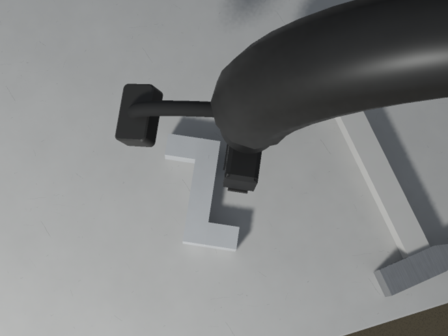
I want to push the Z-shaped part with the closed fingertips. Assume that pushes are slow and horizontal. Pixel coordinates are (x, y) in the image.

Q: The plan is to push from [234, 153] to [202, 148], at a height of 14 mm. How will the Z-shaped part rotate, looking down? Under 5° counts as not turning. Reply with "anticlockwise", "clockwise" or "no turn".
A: anticlockwise
